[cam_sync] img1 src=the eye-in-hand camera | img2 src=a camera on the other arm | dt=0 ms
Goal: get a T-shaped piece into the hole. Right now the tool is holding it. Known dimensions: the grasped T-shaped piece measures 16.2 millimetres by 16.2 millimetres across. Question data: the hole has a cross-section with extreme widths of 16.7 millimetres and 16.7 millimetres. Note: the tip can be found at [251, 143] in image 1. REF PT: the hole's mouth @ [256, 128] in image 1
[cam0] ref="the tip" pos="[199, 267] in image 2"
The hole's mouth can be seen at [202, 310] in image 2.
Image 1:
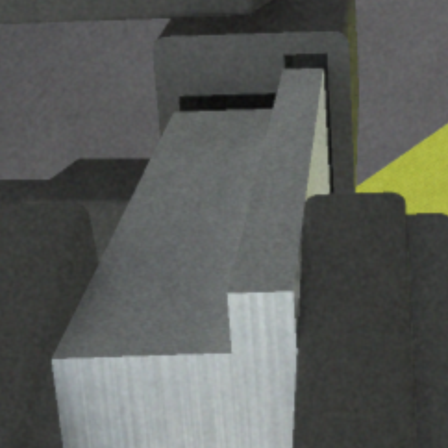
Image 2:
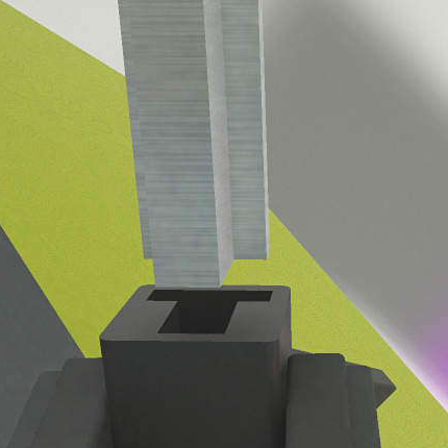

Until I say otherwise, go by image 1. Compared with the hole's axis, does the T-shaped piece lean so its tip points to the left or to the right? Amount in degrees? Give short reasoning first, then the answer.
Tip at [251, 143]
50 mm back along its center line: [195, 347]
If it were straight, that would be at [195, 347]
The difference has a component of 0.0 px to the left
At about 13.73 px/mm, that's 0.0 / 13.73 = 0.0 mm
Its tail end leans asin(0.0 / 50) = 0° that way
Answer: 0°
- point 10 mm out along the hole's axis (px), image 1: [248, 156]
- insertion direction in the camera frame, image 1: [-0.02, -0.35, 0.94]
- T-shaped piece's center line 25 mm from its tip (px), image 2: [184, 53]
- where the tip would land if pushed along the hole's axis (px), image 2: [202, 310]
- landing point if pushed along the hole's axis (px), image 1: [256, 128]
